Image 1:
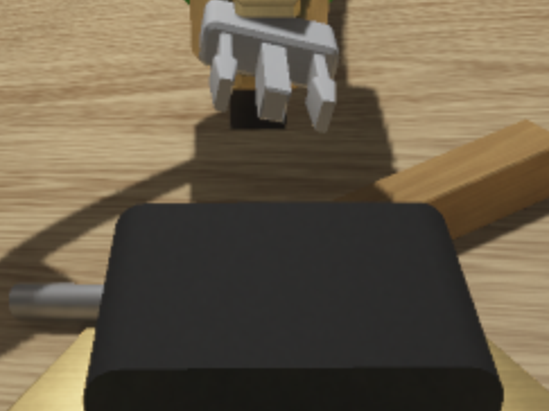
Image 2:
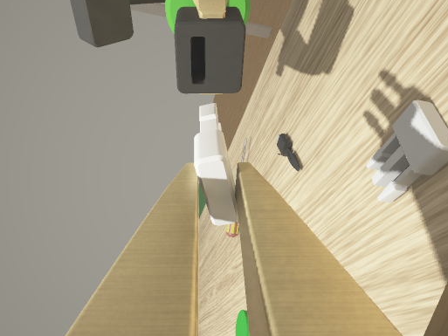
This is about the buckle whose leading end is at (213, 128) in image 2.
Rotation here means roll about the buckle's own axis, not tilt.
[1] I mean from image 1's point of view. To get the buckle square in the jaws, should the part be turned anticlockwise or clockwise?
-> anticlockwise
